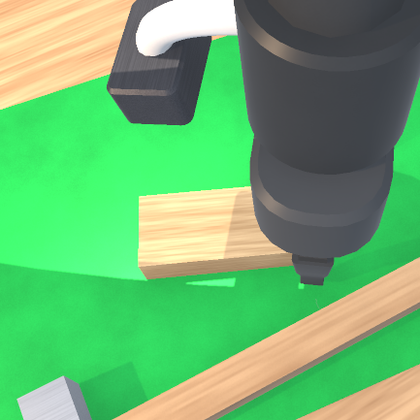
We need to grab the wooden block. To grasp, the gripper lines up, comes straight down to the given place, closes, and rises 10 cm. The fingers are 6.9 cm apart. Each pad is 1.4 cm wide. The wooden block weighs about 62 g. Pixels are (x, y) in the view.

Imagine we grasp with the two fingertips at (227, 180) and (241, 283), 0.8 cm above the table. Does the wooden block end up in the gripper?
Yes.
